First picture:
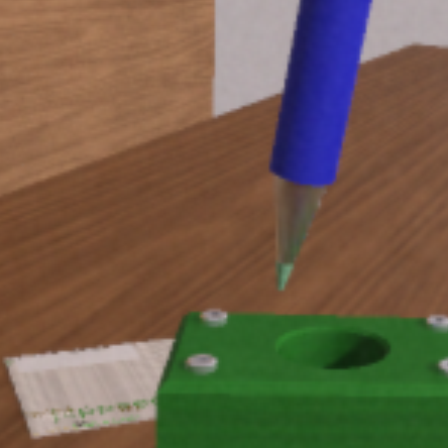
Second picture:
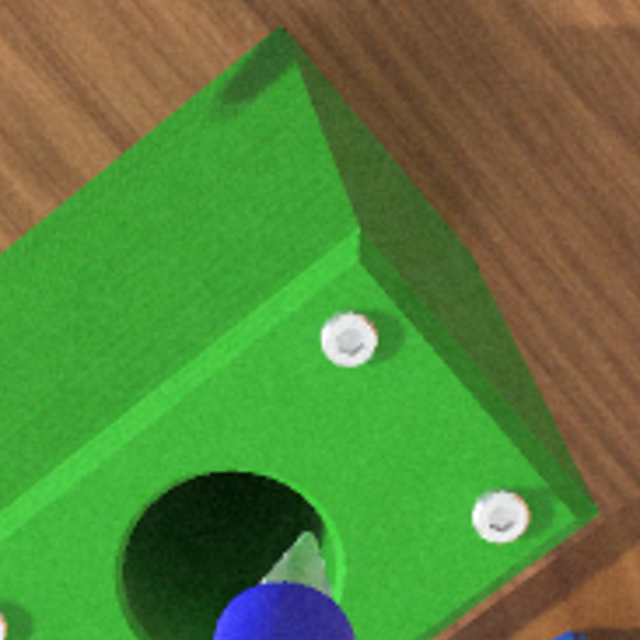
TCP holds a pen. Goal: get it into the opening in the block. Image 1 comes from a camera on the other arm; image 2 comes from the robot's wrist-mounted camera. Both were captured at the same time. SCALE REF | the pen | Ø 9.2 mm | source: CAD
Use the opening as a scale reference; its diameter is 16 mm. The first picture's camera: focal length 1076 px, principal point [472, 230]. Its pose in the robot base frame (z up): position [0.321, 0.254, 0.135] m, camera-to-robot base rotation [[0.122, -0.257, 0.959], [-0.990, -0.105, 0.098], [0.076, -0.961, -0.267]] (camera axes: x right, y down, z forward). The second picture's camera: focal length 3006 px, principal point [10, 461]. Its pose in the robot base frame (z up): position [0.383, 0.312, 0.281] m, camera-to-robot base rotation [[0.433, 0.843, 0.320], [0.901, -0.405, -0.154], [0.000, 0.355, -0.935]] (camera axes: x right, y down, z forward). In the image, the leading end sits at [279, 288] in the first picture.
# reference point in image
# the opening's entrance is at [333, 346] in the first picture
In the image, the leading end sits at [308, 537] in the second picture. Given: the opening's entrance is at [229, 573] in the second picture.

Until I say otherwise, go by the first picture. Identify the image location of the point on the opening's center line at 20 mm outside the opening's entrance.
[338, 218]

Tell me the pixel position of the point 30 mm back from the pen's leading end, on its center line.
[318, 90]

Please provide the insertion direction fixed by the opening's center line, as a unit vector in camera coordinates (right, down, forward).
[-0.08, 0.96, 0.27]

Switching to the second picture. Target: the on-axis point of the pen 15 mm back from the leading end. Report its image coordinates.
[289, 626]

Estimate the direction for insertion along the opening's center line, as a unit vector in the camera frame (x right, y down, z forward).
[0.00, -0.35, 0.93]

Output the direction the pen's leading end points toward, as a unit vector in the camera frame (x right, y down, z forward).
[0.18, -0.37, 0.91]

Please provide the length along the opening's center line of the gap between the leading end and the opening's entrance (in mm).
9.6 mm

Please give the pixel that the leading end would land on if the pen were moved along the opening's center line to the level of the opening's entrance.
[296, 488]

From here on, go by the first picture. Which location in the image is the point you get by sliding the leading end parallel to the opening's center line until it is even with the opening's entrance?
[278, 350]

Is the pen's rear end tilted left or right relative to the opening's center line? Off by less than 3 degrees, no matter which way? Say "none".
Right

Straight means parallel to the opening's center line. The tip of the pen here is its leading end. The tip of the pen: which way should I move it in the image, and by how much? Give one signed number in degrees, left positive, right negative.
-9°

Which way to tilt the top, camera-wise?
Away from the camera.

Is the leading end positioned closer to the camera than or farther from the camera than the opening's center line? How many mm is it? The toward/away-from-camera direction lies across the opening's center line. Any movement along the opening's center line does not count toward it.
Closer, 2.2 mm

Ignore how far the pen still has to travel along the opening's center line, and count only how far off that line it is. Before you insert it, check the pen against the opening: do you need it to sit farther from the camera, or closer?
Farther
